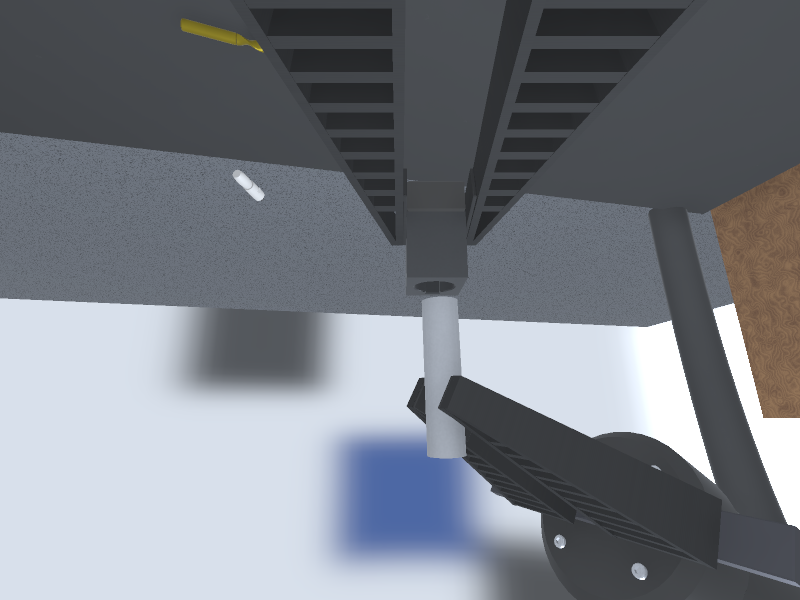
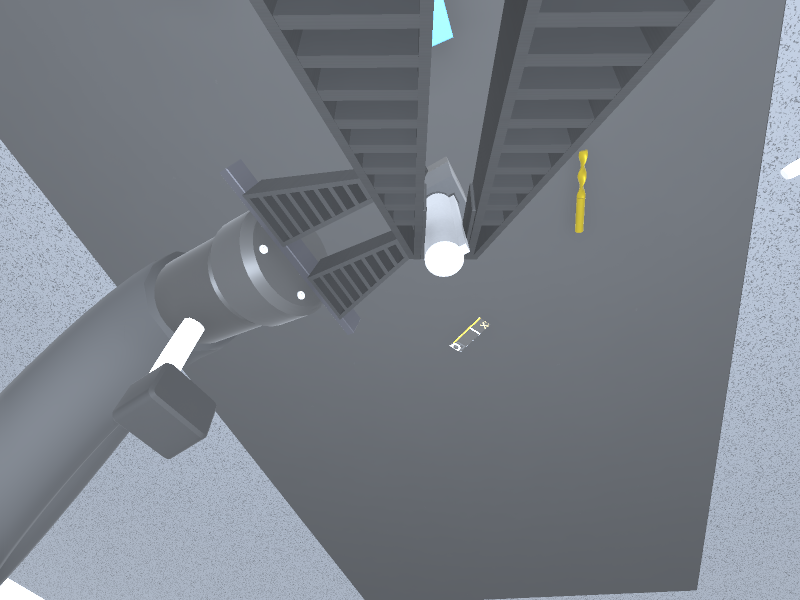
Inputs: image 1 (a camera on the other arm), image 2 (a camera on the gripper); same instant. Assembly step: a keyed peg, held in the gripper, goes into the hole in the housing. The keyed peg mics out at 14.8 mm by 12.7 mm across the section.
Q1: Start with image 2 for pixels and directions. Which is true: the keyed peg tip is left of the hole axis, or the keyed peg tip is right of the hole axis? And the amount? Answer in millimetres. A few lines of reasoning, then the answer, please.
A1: Tip at (437, 207), hole at (437, 208)
Gap along the axis ≈ 4.9 mm
Pushed straight in, it lands at (437, 204)
Its miss has a component of 0.7 px right
Scale that way ≈ 2.27 px/mm
Offset = 0.7 / 2.27 = 0.3 mm
Answer: Right, 0.3 mm
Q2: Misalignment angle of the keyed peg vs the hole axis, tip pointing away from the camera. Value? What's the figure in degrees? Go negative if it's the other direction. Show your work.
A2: If it were straight, the keyed peg would be seen about 20° from end-on
It's seen about 18° from end-on
Its rear end leans 20 - 18 = 2° towards the camera, so its tip points away from the camera
Answer: 2
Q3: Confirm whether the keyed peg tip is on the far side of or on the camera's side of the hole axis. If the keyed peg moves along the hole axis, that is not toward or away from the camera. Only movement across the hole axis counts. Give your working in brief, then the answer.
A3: Image 2: tip at (437, 207), hole at (437, 208)
Image 1: tip at (439, 300), hole at (434, 287)
Let g be the gap along the axis, d the offset away from image 2's camera, and s the offset to the right in image 2
s ≈ 0.3 mm
In image 2 it looks -0.2 mm out along the axis: 0.34 g + 0.94 d = -0.2
In image 1 it looks 5.0 mm out along the axis: 0.96 g - 0.11 d + 0.24 s = 5.0
Solving: g = 4.9 mm, d = -2.0 mm
Answer: Camera's side
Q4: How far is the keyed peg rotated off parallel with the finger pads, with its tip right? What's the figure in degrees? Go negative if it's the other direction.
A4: 1
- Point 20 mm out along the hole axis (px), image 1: (435, 342)
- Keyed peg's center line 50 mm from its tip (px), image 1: (446, 448)
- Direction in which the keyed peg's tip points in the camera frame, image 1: [-0.02, -0.97, 0.24]
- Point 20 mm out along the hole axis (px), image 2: (439, 225)
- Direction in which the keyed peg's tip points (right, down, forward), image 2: [0.04, -0.52, 0.86]
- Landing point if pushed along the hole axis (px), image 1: (439, 287)
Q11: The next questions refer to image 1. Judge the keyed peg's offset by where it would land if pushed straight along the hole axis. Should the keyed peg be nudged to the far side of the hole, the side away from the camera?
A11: No
